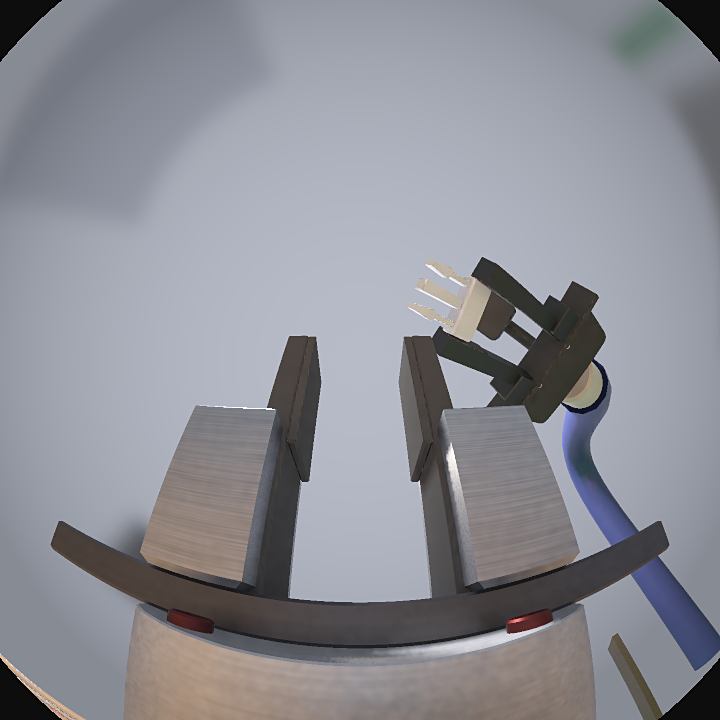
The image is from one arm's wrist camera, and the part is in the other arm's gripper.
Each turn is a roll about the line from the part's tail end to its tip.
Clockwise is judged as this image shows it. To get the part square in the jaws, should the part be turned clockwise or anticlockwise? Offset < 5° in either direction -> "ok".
clockwise

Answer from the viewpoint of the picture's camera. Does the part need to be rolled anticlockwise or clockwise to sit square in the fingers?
clockwise

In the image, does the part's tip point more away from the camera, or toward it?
toward

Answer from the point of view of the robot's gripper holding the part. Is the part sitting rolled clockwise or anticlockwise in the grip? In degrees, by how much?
13.6° clockwise
